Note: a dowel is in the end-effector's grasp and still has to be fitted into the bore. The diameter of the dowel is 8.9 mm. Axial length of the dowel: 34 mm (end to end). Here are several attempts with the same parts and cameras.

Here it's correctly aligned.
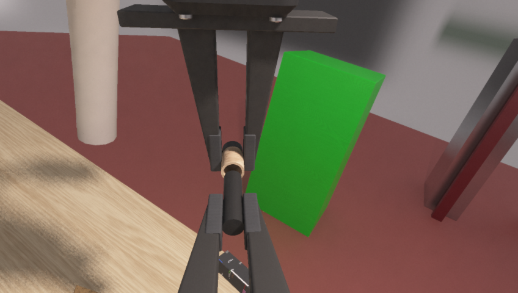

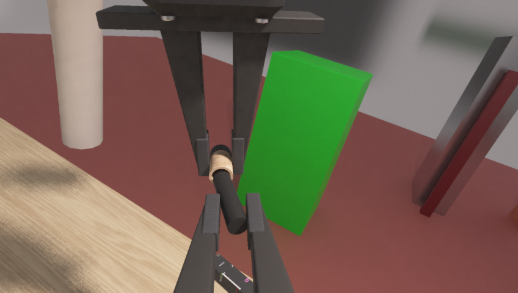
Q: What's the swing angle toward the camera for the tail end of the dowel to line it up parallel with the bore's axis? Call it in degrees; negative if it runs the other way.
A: -1

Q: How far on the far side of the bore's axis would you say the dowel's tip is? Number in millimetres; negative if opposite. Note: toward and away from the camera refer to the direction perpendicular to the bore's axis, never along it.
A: -0.2

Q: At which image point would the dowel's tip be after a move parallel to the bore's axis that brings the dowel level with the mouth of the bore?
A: (221, 176)

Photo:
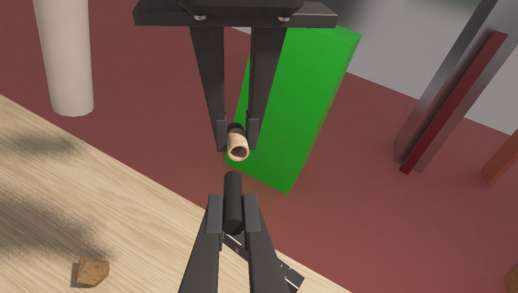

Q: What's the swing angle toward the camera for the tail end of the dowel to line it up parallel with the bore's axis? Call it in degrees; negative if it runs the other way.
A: -8

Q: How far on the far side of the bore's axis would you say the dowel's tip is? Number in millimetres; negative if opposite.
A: -2.8

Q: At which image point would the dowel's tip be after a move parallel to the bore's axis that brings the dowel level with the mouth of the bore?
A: (228, 150)

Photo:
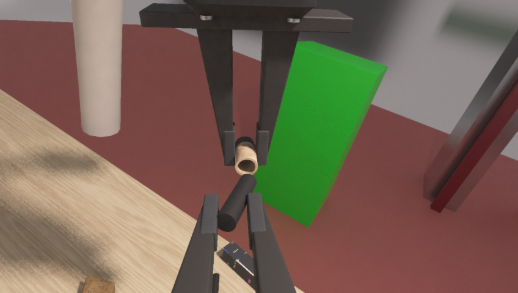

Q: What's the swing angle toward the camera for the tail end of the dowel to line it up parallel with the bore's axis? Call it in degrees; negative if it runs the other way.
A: -9

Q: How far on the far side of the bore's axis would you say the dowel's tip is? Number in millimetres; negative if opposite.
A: 1.4

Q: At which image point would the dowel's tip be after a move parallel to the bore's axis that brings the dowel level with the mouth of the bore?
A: (247, 169)

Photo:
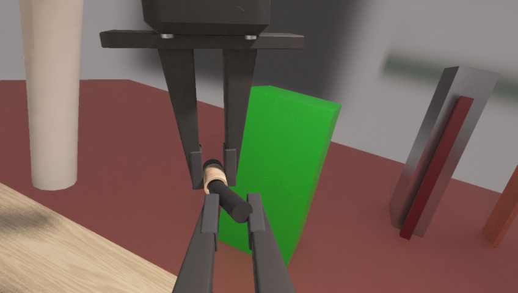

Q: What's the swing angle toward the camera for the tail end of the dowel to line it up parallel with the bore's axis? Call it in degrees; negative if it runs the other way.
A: -11

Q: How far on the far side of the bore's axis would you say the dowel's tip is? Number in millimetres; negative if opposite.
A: -1.6

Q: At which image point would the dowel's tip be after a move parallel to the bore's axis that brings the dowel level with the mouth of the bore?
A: (216, 184)

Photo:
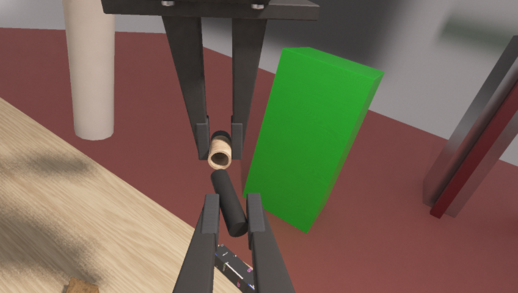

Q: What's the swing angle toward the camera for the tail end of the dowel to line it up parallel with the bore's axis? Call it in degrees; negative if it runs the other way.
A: 5

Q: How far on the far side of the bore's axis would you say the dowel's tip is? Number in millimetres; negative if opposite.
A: 2.0

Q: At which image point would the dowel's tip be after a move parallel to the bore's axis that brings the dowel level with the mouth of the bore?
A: (219, 163)

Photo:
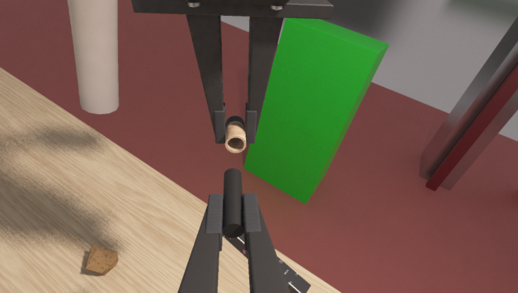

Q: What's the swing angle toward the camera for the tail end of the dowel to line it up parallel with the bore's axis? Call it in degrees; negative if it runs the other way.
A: 0

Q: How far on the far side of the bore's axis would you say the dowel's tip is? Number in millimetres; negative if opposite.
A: -0.2

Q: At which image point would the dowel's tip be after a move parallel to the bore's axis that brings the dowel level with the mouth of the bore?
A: (232, 144)

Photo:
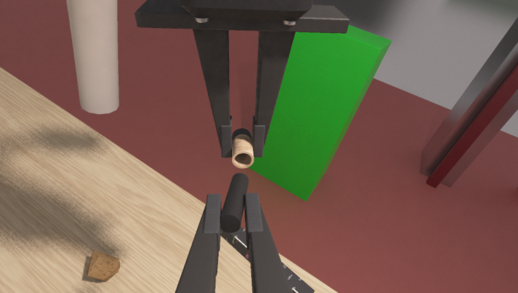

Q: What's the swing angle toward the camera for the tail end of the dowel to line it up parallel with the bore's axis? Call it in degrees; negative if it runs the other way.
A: -13

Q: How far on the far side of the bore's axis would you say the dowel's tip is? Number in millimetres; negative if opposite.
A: -0.2

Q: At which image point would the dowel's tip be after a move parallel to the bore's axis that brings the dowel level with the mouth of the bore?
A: (239, 159)
